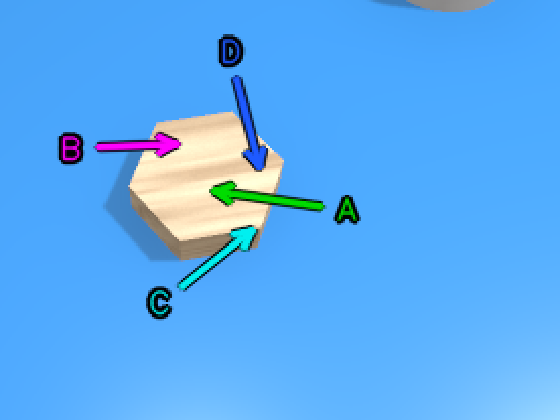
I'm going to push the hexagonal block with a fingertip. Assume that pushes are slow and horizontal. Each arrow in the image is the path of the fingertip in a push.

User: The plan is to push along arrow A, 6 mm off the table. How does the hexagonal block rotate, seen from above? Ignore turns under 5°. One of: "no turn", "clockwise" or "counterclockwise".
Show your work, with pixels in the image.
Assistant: The push goes from [320, 206] to [215, 190].
In the image, it goes mostly left.
The center of mass is at [206, 184].
The push's line passes through the center of mass.
Pushing left, through the center of mass, slides it with almost no turn.
Answer: no turn
